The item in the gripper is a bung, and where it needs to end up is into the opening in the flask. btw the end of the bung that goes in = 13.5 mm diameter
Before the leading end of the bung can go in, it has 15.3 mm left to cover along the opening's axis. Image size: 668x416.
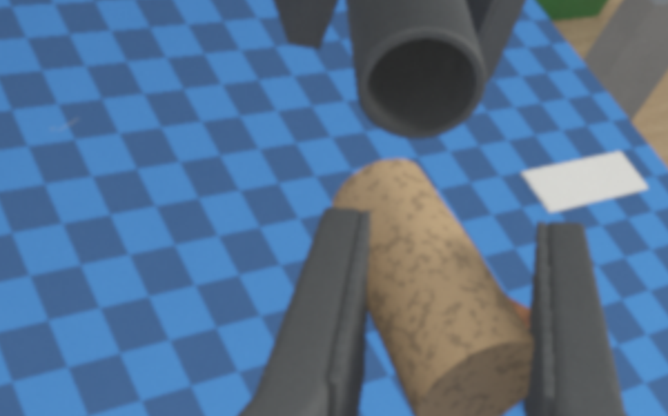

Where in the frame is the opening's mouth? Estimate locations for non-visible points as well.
[422, 85]
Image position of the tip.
[377, 195]
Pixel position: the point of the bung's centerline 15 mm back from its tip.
[430, 295]
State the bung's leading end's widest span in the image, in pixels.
100
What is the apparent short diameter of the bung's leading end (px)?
59
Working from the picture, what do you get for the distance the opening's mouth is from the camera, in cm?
16.7 cm
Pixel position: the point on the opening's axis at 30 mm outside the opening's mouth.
[454, 239]
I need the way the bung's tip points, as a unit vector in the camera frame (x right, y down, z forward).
[-0.44, -0.56, 0.71]
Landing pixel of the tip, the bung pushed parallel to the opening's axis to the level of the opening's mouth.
[367, 120]
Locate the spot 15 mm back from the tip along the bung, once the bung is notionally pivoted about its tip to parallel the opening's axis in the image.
[389, 282]
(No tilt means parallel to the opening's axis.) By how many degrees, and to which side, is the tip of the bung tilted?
16° to the left
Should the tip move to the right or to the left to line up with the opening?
Right
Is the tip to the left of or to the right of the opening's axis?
Left
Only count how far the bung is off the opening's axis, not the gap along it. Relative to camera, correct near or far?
Near
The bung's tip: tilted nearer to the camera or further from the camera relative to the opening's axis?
Nearer
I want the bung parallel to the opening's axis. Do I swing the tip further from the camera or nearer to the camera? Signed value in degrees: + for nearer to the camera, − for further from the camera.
-15
